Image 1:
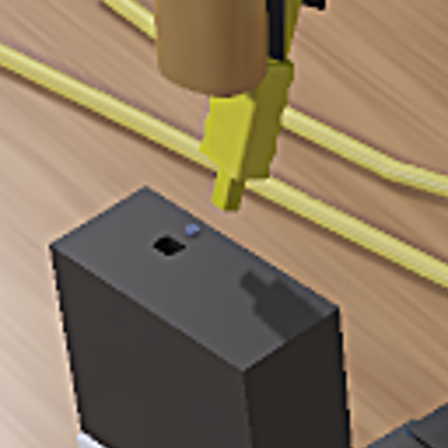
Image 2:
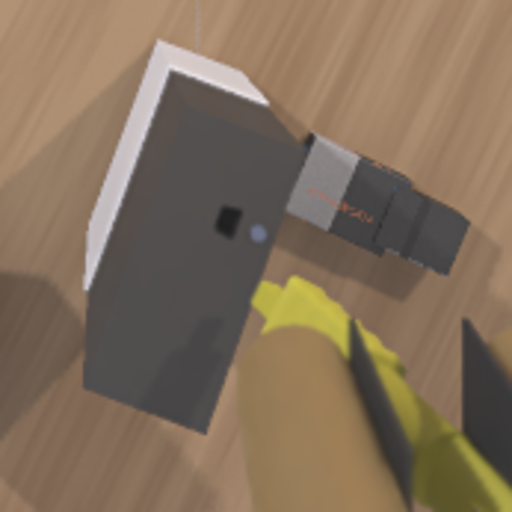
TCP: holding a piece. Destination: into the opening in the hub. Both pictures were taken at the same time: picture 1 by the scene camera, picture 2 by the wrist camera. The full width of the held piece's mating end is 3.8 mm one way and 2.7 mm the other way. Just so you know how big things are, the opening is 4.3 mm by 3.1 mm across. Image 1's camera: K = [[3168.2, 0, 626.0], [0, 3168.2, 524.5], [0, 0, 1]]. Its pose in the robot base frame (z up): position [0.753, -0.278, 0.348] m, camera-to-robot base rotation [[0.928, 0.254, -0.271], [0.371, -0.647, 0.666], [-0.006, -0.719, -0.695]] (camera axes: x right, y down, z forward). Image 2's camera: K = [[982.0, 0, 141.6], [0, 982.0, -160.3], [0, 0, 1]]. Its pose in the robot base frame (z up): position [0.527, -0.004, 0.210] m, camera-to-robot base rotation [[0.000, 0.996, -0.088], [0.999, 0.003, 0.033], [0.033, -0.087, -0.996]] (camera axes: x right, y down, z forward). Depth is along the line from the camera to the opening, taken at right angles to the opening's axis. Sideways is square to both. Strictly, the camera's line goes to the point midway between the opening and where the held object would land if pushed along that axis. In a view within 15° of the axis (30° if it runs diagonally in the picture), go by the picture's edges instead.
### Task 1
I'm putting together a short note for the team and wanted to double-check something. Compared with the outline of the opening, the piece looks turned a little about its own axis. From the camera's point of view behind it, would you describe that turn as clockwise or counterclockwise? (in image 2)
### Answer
Clockwise

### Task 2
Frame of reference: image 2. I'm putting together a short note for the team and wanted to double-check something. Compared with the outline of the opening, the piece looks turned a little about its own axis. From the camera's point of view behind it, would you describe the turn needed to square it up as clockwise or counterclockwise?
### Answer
Counterclockwise

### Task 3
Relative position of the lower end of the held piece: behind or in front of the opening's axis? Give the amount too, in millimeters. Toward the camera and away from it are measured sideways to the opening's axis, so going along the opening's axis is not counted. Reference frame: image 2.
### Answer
Behind, 8.2 mm

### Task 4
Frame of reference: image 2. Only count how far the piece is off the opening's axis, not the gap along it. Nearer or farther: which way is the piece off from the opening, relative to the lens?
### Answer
Farther

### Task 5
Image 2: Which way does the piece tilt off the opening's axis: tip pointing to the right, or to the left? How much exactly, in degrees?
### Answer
Left, 16.1 deg

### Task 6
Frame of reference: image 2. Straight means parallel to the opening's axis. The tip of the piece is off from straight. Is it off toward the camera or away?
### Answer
toward

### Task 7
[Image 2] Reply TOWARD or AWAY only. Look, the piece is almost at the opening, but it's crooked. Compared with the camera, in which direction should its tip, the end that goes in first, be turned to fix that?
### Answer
AWAY

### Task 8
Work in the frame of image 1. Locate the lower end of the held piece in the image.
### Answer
(224, 205)

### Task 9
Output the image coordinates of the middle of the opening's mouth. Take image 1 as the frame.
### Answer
(168, 246)

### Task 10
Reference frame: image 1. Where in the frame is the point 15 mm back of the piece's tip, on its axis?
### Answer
(248, 104)

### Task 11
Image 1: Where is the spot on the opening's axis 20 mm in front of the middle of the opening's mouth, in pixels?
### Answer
(152, 128)

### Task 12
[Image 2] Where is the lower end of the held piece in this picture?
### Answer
(263, 295)

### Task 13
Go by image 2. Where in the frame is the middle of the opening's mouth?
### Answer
(228, 221)

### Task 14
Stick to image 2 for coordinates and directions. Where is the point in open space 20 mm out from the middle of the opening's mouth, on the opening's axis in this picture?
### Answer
(249, 273)

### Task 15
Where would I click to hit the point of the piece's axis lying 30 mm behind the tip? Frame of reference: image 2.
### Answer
(415, 443)

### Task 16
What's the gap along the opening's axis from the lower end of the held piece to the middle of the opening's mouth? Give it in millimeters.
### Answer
6.4 mm

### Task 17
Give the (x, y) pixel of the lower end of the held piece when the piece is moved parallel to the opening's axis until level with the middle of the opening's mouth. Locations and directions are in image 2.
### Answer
(256, 277)

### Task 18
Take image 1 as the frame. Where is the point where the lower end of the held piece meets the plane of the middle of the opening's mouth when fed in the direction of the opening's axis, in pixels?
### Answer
(228, 242)
